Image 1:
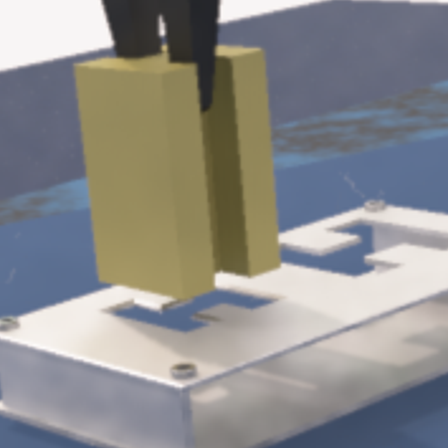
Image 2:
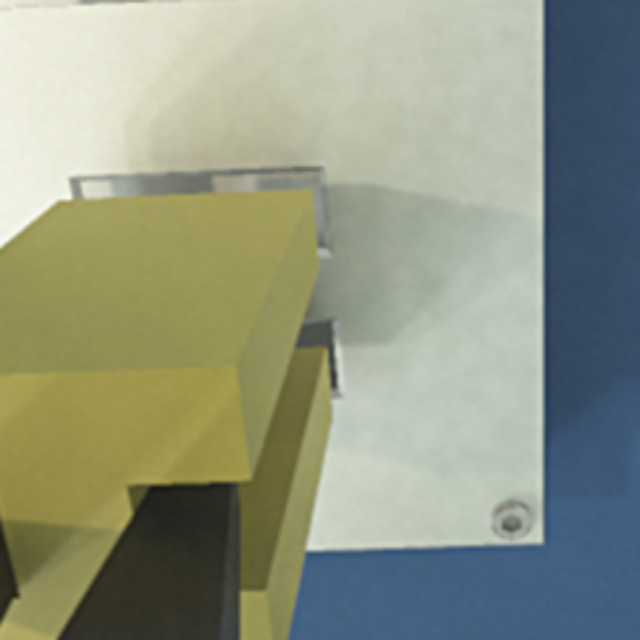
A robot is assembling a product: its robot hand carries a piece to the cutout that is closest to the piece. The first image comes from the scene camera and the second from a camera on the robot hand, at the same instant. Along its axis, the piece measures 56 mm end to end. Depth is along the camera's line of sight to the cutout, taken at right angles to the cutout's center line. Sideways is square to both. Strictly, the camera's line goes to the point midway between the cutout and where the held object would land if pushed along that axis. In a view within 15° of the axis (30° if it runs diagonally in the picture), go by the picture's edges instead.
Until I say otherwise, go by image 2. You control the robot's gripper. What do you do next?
It's lined up and straight, so push it straight in.
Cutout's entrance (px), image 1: [192, 304]
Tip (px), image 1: [189, 274]
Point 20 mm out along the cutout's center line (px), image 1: [184, 229]
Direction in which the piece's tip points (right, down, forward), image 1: [0.09, 0.92, 0.37]
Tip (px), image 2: [202, 312]
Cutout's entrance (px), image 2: [212, 292]
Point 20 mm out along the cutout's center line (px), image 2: [181, 347]
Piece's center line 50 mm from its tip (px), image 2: [92, 506]
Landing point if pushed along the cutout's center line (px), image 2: [213, 292]
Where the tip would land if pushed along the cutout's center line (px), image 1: [192, 304]
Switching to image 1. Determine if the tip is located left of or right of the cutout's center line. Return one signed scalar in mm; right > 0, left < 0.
0.0
